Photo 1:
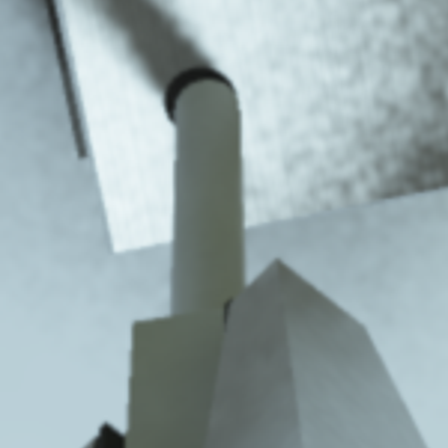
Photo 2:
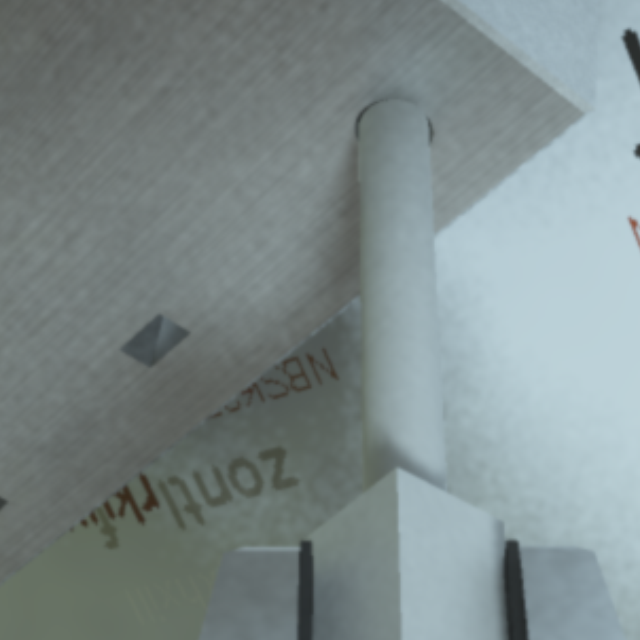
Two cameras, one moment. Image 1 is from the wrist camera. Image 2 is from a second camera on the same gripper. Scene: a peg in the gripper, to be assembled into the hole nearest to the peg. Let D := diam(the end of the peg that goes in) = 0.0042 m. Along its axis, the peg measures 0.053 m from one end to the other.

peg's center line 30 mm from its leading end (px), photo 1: (208, 362)
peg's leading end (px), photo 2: (393, 127)
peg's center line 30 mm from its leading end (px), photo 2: (405, 520)
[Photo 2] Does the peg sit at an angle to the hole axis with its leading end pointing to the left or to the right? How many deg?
left, 6°
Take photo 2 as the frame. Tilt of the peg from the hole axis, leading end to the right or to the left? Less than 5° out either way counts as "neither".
left
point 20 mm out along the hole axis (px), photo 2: (358, 372)
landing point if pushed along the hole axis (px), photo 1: (207, 107)
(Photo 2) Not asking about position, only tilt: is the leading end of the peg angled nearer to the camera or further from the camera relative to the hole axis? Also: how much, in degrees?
further, 1°
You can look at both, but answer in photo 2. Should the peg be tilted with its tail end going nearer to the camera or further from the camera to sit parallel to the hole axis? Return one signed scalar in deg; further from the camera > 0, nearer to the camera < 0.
1
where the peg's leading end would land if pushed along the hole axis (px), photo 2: (394, 123)
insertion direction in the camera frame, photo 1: [-0.07, -0.26, 0.96]
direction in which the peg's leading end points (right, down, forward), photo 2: [-0.04, -0.77, 0.64]
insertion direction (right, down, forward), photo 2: [0.07, -0.77, 0.64]
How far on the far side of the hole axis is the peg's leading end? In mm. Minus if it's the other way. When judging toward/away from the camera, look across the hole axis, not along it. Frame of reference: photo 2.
-1
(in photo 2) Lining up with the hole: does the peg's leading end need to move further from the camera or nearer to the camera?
further
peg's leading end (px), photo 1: (208, 110)
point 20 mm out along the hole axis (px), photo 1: (225, 227)
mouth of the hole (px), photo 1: (200, 101)
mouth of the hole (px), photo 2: (393, 131)
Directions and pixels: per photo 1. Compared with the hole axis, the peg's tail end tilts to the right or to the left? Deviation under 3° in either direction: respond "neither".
left
